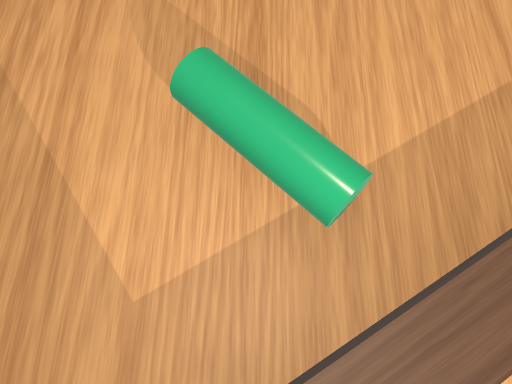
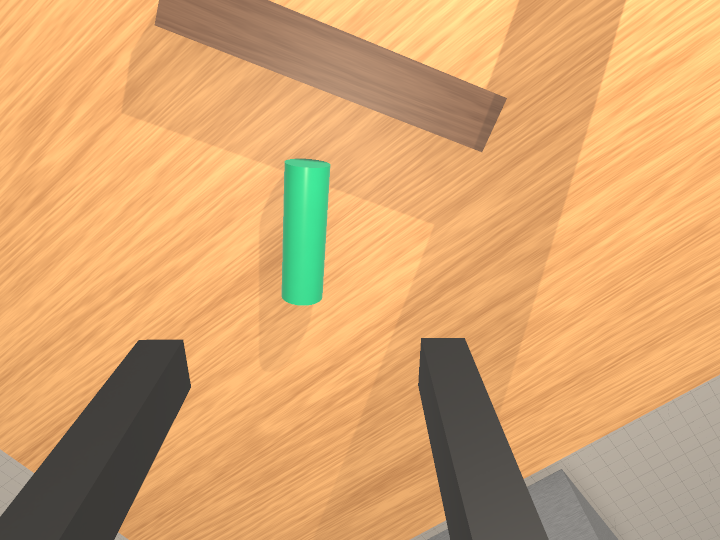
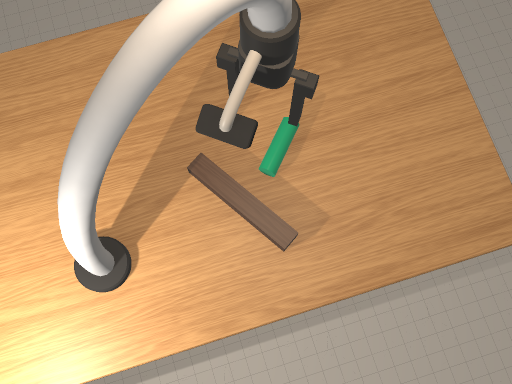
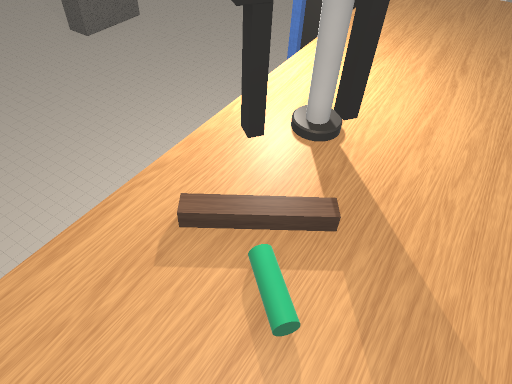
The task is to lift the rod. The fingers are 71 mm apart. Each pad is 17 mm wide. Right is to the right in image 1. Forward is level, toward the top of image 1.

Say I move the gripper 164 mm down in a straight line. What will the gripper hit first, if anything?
Nothing
